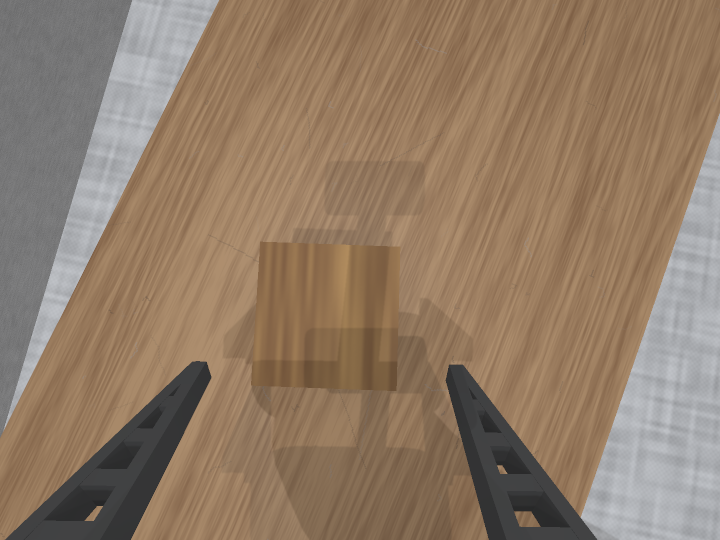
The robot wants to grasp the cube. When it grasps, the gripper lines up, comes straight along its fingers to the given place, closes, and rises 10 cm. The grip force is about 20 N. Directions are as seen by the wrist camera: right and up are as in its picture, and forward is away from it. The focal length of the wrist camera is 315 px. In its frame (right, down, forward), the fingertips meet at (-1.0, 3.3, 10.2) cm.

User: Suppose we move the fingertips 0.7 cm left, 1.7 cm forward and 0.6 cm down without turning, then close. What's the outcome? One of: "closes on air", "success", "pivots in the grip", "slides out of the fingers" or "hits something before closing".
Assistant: success

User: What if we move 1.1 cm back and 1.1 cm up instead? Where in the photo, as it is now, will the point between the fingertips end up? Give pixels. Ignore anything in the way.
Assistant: (324, 343)

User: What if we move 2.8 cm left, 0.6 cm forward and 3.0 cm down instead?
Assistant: (247, 455)

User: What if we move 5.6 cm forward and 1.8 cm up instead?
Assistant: (339, 299)

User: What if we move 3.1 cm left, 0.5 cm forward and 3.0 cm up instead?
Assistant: (238, 278)

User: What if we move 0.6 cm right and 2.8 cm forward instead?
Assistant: (349, 349)

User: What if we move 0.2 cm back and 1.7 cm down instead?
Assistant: (327, 426)

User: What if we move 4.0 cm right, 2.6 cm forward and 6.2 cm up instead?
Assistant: (432, 196)
